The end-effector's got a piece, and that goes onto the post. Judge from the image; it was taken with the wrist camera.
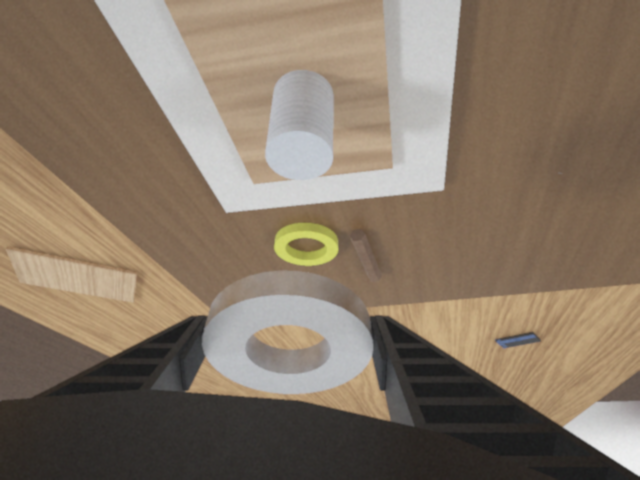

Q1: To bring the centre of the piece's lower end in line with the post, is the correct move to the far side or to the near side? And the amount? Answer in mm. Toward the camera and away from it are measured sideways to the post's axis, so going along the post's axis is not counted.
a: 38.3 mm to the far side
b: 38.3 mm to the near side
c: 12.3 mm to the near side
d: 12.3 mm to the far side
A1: c
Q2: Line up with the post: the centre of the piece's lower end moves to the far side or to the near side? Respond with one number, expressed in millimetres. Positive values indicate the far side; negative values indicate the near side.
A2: -12.3
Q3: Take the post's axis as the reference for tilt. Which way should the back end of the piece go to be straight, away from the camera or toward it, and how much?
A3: Away from the camera, 15 degrees.
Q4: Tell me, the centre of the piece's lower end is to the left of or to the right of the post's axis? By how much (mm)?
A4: right, 0.7 mm
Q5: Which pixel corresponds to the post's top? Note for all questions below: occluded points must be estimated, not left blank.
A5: [299, 157]
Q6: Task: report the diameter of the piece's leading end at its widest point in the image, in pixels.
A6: 161 px
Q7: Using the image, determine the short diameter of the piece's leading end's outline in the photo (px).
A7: 99 px
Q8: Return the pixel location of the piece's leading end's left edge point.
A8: [209, 321]
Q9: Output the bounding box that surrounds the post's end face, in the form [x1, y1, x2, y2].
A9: [265, 131, 332, 180]
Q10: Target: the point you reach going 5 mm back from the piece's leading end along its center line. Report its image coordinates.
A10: [288, 341]
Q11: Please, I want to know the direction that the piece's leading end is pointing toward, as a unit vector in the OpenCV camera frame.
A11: [0.00, -0.66, 0.75]
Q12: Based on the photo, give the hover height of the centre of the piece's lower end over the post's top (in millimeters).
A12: 50.5 mm
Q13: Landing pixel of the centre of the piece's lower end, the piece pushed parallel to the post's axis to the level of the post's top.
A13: [299, 183]
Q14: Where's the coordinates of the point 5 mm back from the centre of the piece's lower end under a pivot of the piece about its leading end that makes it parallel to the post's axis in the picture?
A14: [288, 344]
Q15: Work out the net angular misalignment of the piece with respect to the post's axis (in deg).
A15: 15°
